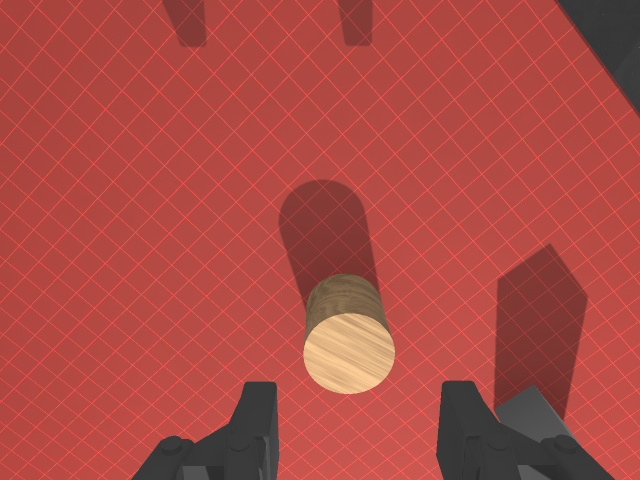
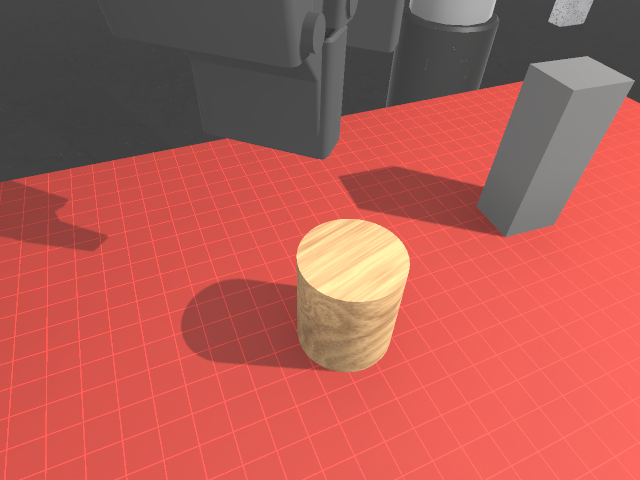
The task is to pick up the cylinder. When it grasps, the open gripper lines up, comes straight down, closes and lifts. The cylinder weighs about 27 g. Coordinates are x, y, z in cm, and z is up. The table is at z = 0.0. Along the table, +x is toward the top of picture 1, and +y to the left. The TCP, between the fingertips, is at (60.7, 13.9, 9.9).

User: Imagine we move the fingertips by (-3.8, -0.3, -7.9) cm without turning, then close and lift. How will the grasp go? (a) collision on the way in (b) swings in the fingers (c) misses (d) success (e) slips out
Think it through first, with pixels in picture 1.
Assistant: Open fingertips: (301, 375) and (399, 375)
Their height above the table: 2.0 cm
Way in: clear.
The fingers overlap it by 2.2 cm from their tips.
They meet a corner or a slope.
That's too steep for friction to hold.
Answer: e
